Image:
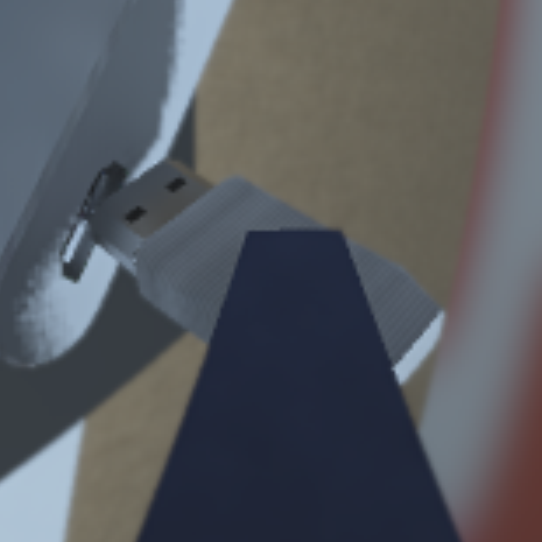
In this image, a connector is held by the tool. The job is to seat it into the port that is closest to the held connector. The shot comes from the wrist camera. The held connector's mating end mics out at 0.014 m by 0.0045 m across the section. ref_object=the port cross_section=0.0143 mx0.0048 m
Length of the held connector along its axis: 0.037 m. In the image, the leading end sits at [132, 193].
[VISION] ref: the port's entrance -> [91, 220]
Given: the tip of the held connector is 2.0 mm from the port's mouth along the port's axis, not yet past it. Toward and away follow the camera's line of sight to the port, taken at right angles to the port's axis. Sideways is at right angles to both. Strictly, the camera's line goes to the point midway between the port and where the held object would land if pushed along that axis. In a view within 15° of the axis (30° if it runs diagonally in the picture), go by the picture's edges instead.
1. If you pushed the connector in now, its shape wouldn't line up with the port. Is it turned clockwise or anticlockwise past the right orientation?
It's turned clockwise past it.
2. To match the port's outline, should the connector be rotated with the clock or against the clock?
against
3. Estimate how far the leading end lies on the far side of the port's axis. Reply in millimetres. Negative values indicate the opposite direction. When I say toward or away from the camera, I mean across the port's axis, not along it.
3
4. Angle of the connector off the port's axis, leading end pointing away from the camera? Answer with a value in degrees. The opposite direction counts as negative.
2
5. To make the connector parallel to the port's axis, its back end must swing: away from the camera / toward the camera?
away
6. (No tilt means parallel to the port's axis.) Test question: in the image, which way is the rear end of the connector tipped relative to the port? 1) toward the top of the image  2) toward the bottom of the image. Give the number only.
2
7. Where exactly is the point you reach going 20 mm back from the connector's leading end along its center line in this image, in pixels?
[267, 286]
